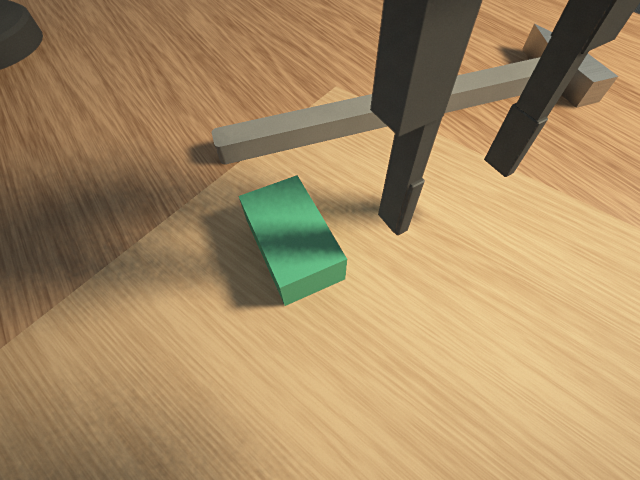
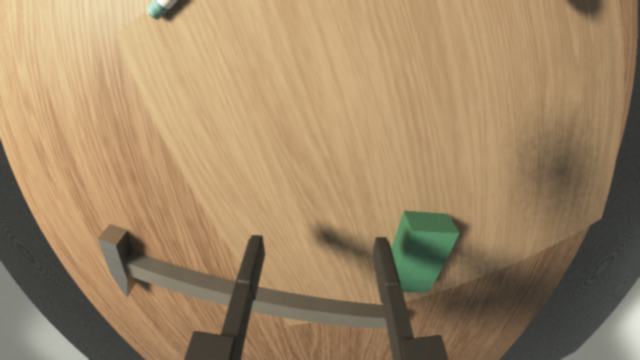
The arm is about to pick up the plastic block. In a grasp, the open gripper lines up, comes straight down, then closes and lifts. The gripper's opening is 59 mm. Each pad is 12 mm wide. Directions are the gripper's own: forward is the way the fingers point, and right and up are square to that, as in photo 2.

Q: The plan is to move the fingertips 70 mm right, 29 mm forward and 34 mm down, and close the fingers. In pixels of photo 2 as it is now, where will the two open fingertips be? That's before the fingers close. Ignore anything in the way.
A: (376, 254) and (451, 250)

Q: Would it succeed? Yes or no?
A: Yes
